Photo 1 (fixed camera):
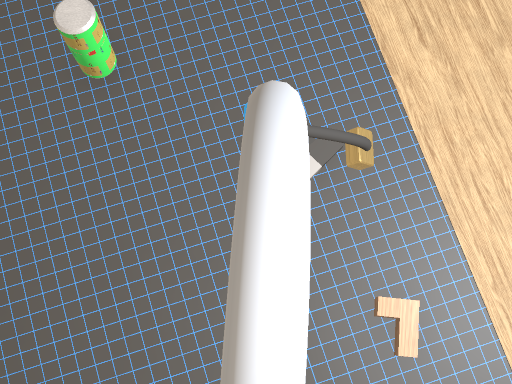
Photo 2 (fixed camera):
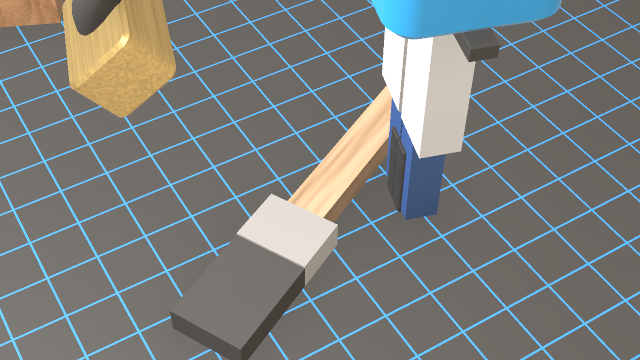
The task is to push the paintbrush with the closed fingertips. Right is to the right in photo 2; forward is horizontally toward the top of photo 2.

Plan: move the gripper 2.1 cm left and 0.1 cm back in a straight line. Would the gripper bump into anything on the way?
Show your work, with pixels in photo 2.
Path of the gripper's tip: (410, 195) to (362, 196)
Height above the table: 0.6 cm to 0.6 cm
After 1.1 cm, a finger hits the paintbrush at (362, 167).
Answer: Yes.
